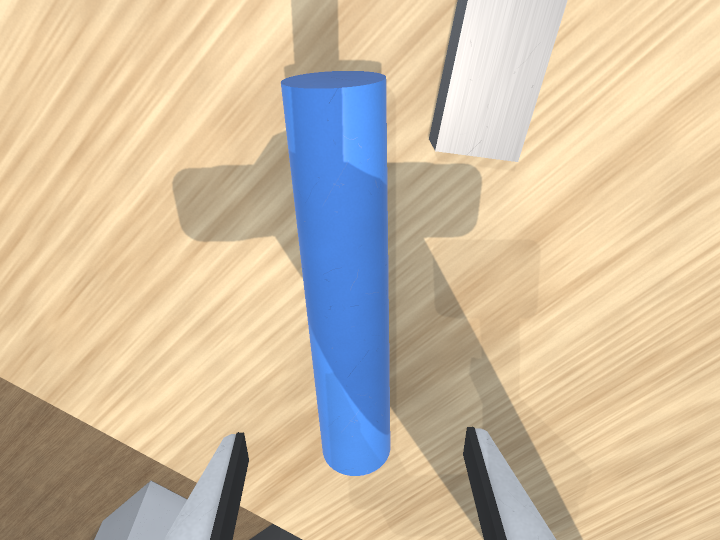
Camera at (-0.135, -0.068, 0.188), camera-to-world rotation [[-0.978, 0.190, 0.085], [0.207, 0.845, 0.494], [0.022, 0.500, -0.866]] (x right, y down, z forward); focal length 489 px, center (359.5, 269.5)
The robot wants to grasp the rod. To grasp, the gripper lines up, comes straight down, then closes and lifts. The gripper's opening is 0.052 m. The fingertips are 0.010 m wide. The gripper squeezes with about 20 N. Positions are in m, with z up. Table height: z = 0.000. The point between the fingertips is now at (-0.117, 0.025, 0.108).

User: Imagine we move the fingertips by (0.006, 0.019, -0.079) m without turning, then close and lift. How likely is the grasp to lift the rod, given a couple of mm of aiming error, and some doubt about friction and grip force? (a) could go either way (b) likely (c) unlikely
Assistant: c

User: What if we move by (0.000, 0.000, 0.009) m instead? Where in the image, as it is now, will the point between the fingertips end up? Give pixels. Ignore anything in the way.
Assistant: (357, 476)

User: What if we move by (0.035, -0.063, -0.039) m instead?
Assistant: (163, 171)
